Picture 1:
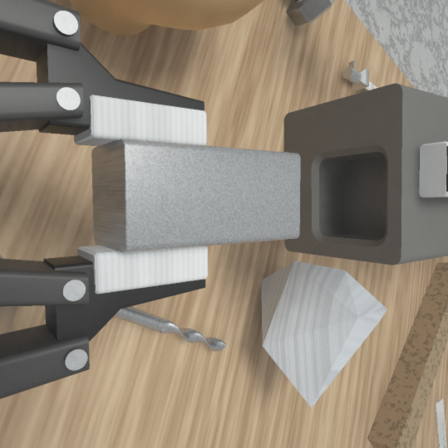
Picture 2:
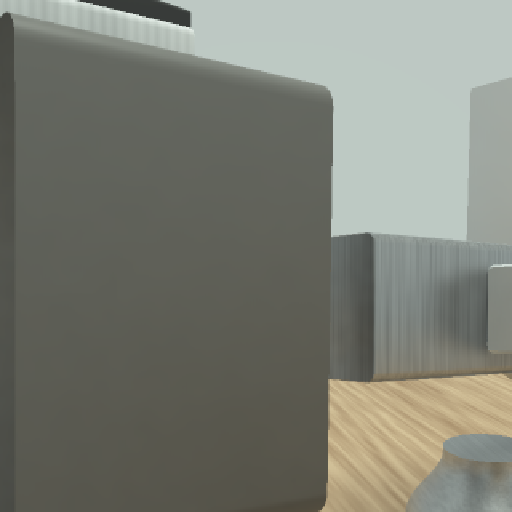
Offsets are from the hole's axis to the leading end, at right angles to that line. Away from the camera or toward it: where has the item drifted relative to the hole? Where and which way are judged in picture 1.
Away from it
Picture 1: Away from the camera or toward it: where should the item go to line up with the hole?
Toward it
